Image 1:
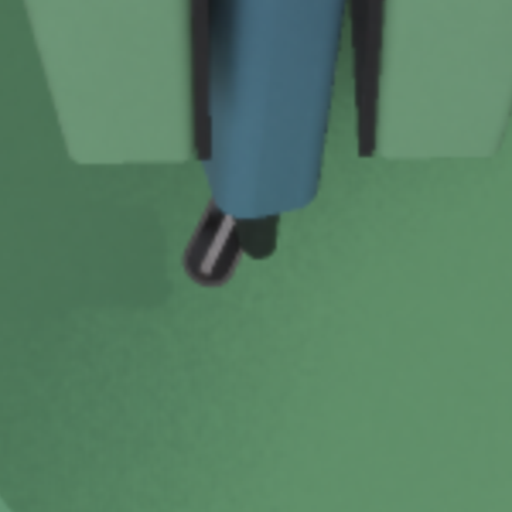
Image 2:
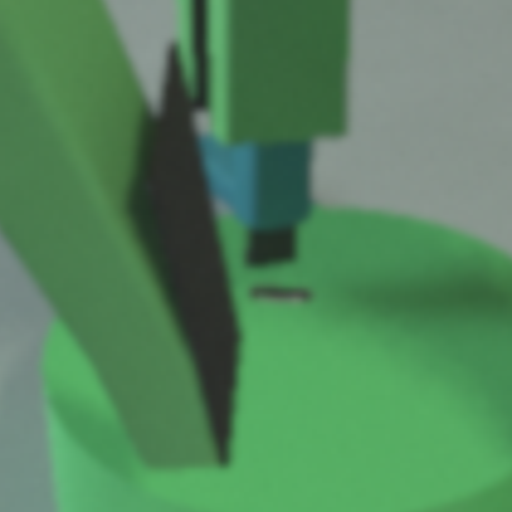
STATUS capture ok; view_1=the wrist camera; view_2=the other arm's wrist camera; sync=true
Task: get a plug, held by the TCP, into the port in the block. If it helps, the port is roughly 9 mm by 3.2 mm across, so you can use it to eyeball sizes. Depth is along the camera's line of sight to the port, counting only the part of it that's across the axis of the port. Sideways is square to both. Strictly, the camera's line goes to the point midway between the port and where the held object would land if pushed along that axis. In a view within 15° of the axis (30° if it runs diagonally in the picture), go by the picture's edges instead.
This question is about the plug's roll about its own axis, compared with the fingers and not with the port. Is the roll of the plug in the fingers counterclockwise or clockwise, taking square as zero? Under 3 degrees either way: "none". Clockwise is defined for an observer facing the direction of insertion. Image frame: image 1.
Counterclockwise

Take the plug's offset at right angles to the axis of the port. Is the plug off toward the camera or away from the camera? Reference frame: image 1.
toward the camera

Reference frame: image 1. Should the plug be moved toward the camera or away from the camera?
away from the camera

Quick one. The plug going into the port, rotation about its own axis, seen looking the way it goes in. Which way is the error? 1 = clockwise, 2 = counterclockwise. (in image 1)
2

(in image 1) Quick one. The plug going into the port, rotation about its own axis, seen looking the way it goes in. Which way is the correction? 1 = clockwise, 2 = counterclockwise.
1

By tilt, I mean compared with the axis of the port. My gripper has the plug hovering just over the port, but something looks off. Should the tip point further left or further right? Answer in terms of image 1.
Further left.

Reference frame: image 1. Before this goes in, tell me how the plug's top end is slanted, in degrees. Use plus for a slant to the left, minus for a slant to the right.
+11°
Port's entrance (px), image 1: (223, 232)
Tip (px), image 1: (247, 213)
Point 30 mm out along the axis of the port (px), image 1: (327, 22)
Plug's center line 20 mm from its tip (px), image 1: (265, 47)
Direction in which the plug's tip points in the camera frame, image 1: [-0.04, 0.64, 0.77]
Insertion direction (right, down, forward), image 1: [-0.22, 0.56, 0.80]
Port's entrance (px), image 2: (280, 294)
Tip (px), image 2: (271, 263)
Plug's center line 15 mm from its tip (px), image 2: (273, 165)
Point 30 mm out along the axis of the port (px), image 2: (277, 114)
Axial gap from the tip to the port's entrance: 6 mm
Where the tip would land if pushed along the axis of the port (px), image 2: (271, 297)
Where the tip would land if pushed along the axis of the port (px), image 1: (228, 250)
